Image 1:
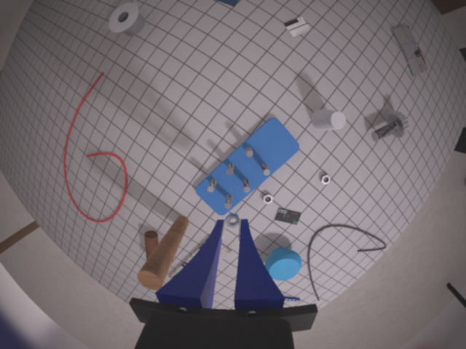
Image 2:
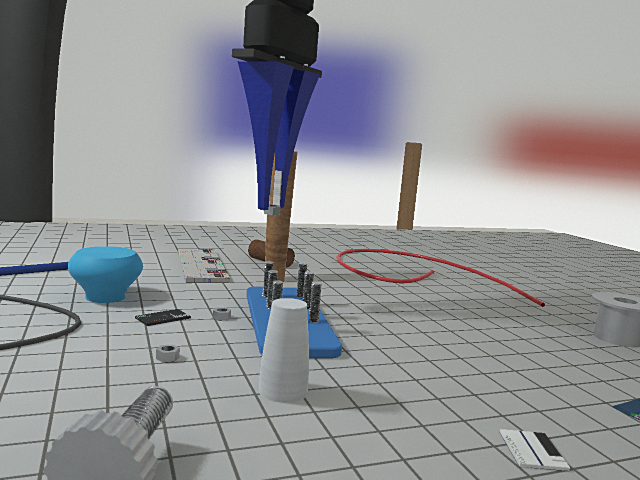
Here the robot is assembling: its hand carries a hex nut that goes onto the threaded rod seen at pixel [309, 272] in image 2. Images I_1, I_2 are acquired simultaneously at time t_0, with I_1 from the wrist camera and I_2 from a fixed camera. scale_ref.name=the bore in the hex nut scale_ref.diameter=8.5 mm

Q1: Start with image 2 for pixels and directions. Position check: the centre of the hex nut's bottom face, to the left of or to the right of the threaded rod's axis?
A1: Left
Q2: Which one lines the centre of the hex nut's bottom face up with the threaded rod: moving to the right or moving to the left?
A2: Right
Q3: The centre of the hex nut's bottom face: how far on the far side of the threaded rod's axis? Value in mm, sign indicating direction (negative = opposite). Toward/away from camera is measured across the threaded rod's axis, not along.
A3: 16.8
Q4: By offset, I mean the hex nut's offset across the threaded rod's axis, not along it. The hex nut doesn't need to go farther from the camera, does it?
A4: No, it doesn't.
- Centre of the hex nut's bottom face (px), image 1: (232, 218)
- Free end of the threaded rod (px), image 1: (229, 172)
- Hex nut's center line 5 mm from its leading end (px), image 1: (232, 221)
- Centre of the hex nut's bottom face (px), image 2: (271, 213)
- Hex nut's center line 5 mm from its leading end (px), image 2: (272, 207)
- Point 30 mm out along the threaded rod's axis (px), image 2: (312, 236)
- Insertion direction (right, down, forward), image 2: [-0.08, 0.98, 0.18]
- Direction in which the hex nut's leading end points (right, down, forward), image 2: [-0.08, 0.97, 0.24]
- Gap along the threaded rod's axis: 43.4 mm
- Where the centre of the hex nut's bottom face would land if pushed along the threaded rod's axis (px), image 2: (268, 264)
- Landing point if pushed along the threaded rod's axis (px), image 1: (234, 202)
